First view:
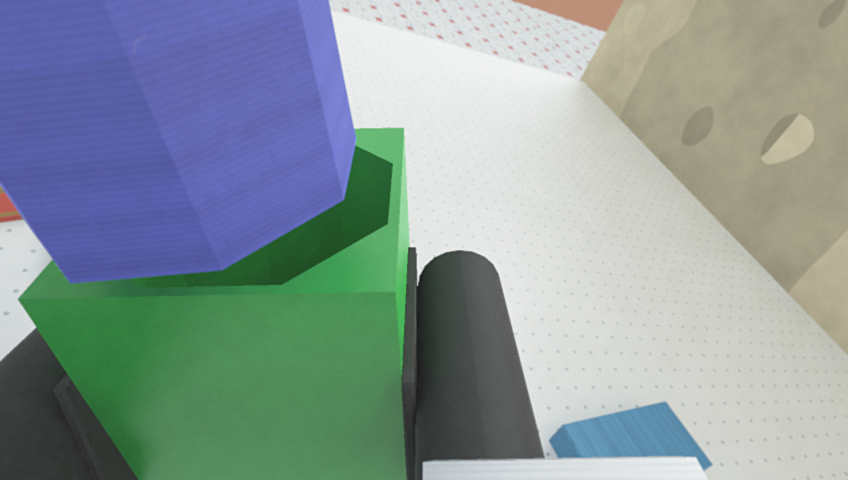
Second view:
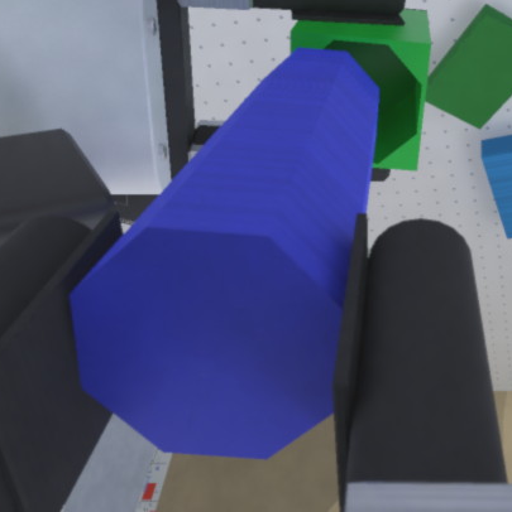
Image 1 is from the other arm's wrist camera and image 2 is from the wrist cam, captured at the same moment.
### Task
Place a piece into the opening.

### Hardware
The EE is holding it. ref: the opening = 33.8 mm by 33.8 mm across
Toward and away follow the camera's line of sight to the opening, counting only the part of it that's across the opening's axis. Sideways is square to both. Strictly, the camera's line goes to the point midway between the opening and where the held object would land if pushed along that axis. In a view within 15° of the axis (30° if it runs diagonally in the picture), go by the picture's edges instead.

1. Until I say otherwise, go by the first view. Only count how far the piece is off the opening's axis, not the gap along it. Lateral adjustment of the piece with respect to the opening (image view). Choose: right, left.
Right
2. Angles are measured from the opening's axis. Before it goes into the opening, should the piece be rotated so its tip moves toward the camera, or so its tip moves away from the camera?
It should be rotated so its tip moves away from the camera.
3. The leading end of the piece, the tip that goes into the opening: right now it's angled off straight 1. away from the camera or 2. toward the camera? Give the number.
2
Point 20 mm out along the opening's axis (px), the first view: [210, 24]
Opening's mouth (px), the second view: [356, 104]
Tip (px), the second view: [320, 107]
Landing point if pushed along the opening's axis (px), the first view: [224, 238]
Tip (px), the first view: [206, 180]
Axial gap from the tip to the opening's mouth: 7 mm
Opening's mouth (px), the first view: [253, 194]
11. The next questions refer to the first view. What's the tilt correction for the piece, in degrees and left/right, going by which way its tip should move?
4.3° left
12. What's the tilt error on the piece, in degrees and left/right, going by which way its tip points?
4.3° right
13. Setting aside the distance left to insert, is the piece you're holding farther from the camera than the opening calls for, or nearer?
Nearer
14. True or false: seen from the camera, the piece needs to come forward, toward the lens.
False
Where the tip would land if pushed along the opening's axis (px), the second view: [323, 98]
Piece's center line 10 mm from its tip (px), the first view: [166, 84]
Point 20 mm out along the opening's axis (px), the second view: [351, 131]
